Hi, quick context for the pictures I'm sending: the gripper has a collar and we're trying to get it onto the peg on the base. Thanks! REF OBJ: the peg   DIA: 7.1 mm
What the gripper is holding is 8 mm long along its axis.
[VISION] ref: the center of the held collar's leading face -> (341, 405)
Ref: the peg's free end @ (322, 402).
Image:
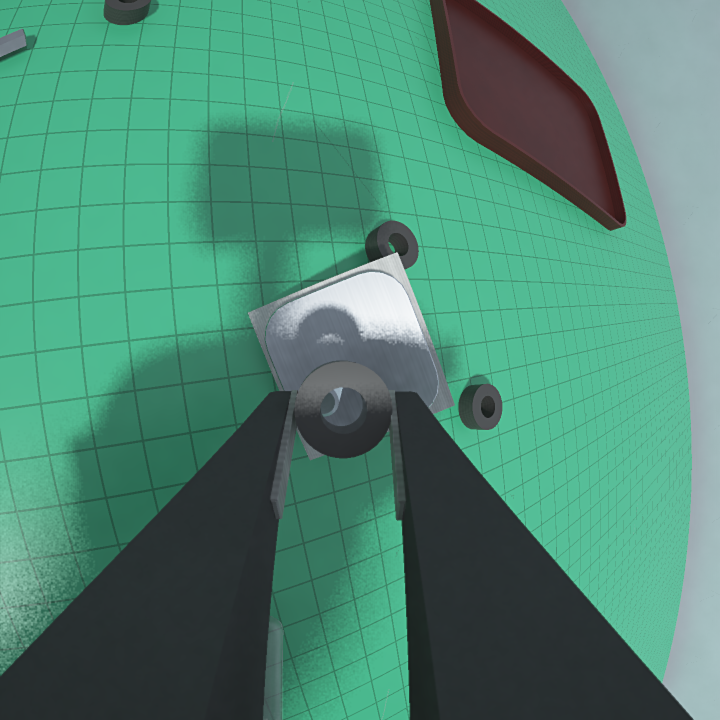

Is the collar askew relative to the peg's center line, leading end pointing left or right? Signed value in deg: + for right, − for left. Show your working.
Leading end at (341, 405)
10 mm back along its center line: (344, 412)
If it were straight, that would be at (338, 416)
The difference has a component of 5.4 px right
At about 5.23 px/mm, that's 5.4 / 5.23 = 1.0 mm
Its back end leans asin(1.0 / 10) = 6° that way, so its leading end points left
Answer: -6

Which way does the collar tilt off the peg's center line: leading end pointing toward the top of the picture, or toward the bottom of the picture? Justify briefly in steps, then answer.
Leading end at (341, 405)
10 mm back along its center line: (344, 412)
If it were straight, that would be at (338, 416)
The difference has a component of 4.8 px toward the top of the picture
At about 5.05 px/mm, that's 4.8 / 5.05 = 1.0 mm
Its back end leans asin(1.0 / 10) = 6° that way, so its leading end points toward the bottom of the picture
Answer: down

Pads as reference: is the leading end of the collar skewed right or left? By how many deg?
6 deg left

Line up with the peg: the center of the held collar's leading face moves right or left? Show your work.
Leading end at (341, 405), peg at (322, 402)
Gap along the axis ≈ 3.3 mm
Pushed straight on, it lands at (342, 401)
Its miss has a component of 19.2 px right
Scale that way ≈ 4.47 px/mm
Offset = 19.2 / 4.47 = 4.3 mm
Answer: left
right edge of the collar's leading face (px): (385, 404)
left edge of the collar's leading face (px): (296, 405)
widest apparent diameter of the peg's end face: 24 px
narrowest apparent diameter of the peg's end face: 23 px
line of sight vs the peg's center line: 14 deg
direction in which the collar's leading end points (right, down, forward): [-0.10, -0.03, 0.99]
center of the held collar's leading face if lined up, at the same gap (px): (321, 405)
